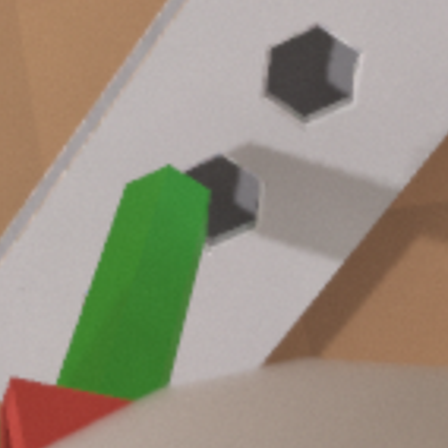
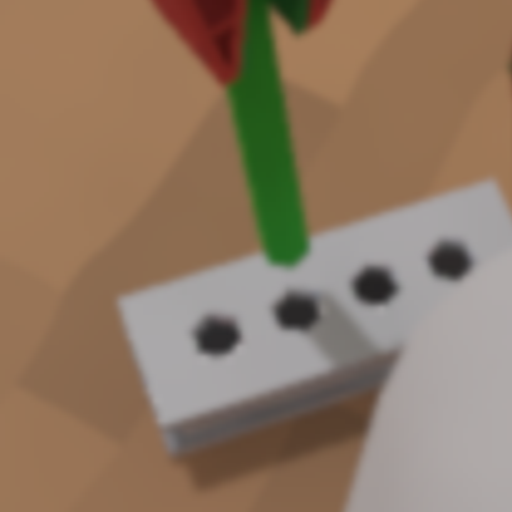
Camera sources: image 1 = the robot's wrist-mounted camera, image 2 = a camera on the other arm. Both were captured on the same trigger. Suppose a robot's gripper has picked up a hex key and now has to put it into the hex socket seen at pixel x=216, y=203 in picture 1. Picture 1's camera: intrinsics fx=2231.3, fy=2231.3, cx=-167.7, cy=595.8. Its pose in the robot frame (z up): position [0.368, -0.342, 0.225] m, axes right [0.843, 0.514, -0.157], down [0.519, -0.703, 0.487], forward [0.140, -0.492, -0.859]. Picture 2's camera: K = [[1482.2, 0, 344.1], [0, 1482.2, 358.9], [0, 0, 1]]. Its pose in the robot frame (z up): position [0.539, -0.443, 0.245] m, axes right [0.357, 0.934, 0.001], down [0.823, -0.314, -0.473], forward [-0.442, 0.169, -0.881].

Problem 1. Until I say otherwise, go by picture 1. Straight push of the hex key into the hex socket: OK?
Not yet. Swing the hex key's rear end 4° to the right, pivoting on its leading end. Shift the hex key 4.6 mm to the right and 3.3 mm away from the viewer. Then push it straight in.
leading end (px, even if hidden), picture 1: (166, 208)
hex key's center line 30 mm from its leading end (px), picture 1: (127, 339)
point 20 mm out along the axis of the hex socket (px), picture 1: (214, 277)
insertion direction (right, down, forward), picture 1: [0.16, -0.49, 0.86]
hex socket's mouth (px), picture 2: (297, 309)
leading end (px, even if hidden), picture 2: (286, 250)
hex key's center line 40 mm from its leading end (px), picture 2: (257, 103)
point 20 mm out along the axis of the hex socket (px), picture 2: (294, 249)
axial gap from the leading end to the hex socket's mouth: 11.3 mm
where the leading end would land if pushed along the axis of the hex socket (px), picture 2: (288, 283)
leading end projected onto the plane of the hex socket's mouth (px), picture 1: (169, 168)

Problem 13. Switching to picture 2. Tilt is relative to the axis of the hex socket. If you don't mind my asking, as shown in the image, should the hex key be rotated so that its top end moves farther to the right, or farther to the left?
Its top end should move 4° farther to the right.
